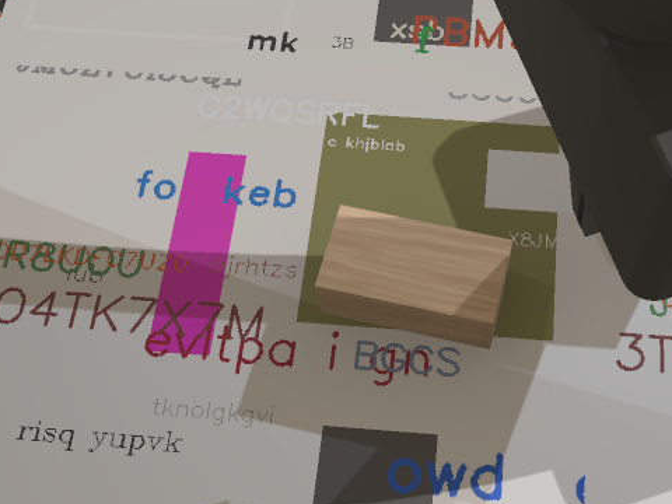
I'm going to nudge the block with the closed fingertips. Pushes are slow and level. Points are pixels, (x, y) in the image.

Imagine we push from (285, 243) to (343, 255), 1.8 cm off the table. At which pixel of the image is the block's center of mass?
(415, 277)

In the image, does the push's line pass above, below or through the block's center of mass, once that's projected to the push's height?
Through it

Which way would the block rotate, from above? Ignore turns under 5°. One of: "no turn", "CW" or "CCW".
no turn
